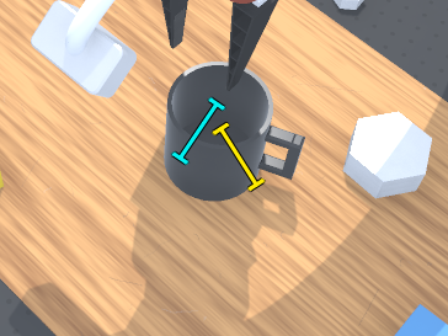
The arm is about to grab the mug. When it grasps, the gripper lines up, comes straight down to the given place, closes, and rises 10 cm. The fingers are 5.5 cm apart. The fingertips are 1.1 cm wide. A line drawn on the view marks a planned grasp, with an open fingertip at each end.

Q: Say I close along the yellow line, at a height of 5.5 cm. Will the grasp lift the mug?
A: Yes.
